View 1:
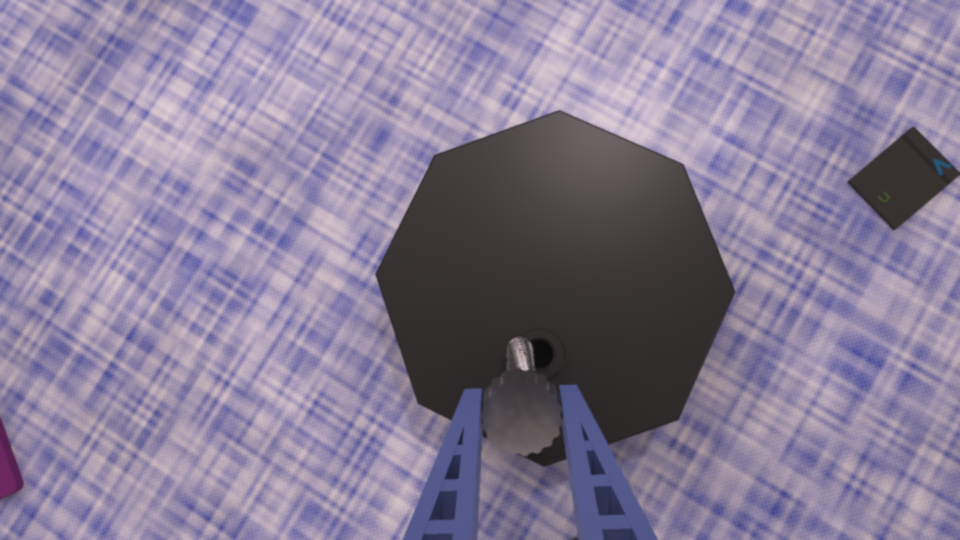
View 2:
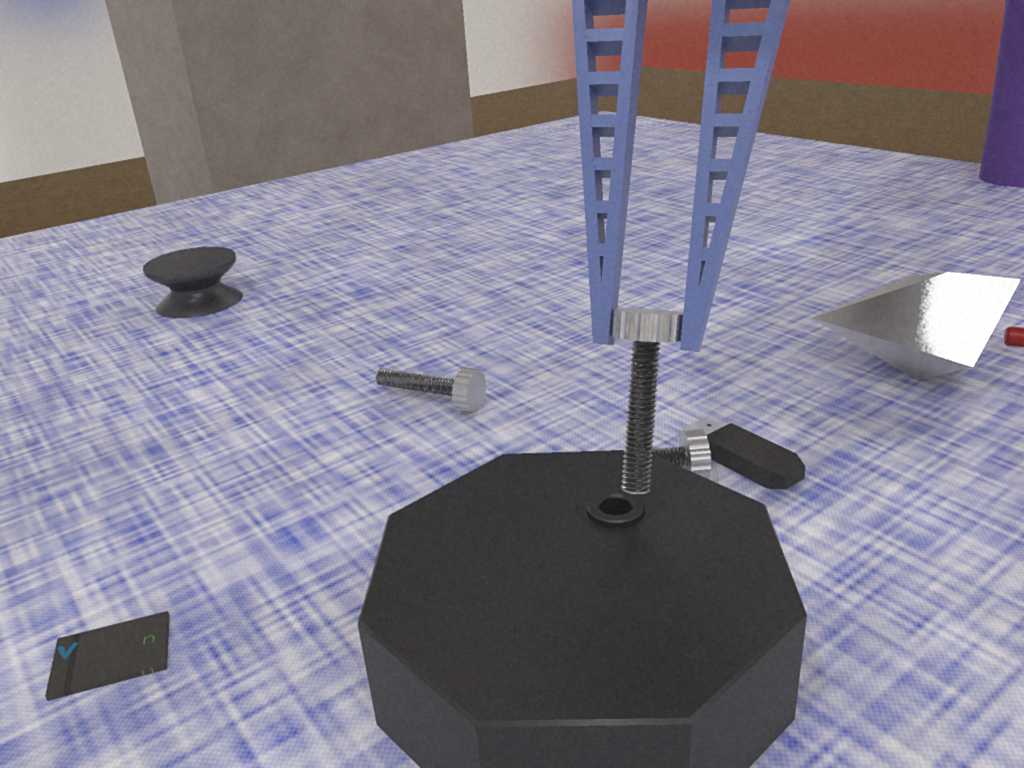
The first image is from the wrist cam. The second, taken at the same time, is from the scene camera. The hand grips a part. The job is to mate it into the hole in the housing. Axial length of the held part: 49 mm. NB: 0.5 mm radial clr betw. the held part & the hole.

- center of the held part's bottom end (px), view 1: (519, 349)
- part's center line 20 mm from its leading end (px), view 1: (520, 372)
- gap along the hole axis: 7 mm
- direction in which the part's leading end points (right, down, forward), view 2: [-0.05, 0.99, 0.16]
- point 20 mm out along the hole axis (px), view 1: (541, 355)

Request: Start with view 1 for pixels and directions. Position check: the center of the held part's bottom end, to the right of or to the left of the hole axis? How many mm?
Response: 6 mm left

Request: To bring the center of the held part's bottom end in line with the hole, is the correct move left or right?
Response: right
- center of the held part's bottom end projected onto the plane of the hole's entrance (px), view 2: (635, 511)
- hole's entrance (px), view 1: (539, 354)
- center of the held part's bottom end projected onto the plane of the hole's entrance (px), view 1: (519, 349)

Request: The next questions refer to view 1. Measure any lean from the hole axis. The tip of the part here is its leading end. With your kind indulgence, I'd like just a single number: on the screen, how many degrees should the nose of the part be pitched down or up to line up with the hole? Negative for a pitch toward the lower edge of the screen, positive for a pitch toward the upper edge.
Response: -18.6°
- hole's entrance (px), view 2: (615, 504)
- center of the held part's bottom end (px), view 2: (635, 490)
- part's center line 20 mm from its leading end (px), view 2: (640, 419)
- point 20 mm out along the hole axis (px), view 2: (614, 443)

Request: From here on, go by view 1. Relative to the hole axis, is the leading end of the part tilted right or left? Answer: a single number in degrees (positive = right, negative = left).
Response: -0.5

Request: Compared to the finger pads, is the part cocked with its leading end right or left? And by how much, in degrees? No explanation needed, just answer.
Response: 0.5° right

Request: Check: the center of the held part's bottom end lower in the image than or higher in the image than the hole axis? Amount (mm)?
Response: 2 mm higher

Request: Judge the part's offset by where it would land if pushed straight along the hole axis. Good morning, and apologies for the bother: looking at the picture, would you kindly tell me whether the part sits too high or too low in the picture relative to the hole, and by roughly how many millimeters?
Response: Too high, by 2 mm
